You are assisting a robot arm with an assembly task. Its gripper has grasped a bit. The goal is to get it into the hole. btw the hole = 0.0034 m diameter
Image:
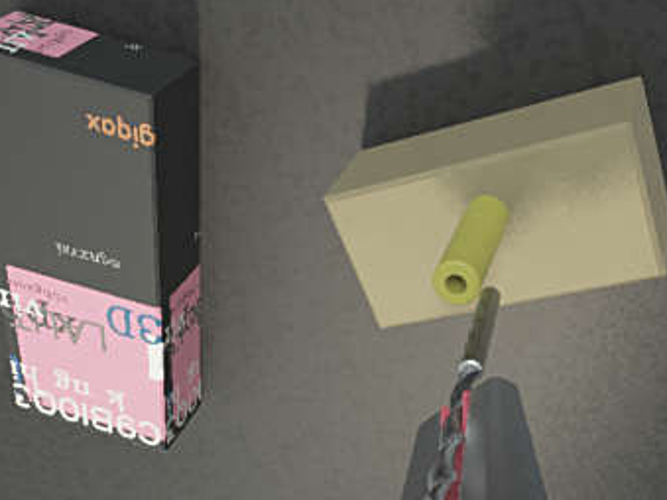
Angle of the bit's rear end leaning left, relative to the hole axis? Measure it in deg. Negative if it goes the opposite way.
-3
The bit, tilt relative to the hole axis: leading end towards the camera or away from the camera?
away
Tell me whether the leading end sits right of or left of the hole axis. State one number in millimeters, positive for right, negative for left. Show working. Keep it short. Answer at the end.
Leading end at x=490, y=295, hole at x=455, y=284
Gap along the axis ≈ 0.3 mm
Pushed straight in, it lands at x=490, y=294
Its miss has a component of 36.1 px right
Scale that way ≈ 6.8 px/mm
Offset = 36.1 / 6.8 = 5.3 mm
Answer: 5.3
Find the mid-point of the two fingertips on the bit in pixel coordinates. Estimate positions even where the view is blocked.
x=466, y=404
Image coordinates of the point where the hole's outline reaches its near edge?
x=459, y=275
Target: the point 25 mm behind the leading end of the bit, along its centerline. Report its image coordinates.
x=468, y=378
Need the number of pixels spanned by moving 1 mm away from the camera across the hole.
5.8
